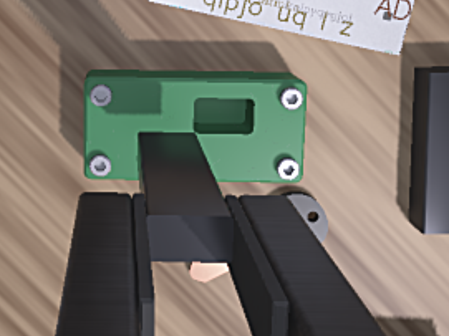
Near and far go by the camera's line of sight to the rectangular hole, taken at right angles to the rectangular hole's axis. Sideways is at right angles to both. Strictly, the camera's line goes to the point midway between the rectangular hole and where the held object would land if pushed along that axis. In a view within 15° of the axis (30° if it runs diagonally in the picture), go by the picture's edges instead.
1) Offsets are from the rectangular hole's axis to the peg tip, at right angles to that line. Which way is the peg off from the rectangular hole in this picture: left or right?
left
